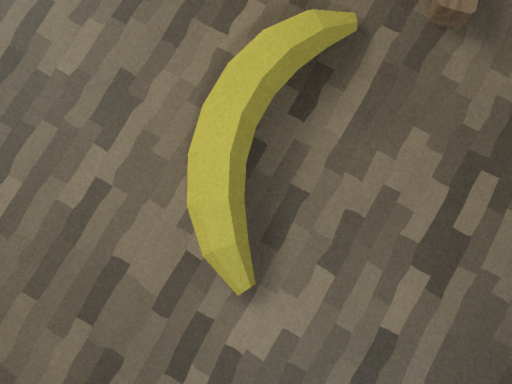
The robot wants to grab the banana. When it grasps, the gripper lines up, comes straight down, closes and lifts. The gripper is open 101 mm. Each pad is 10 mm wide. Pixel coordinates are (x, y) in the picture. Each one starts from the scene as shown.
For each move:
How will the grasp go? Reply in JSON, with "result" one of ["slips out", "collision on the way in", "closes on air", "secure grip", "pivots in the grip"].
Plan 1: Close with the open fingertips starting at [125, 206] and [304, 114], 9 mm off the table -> {"result": "secure grip"}
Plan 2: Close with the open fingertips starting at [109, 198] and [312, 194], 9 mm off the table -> {"result": "secure grip"}
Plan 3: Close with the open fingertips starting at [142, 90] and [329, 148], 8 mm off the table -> {"result": "secure grip"}
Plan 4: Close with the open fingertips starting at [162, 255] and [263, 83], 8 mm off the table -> {"result": "collision on the way in"}
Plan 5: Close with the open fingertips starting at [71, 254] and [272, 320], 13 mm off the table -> {"result": "closes on air"}
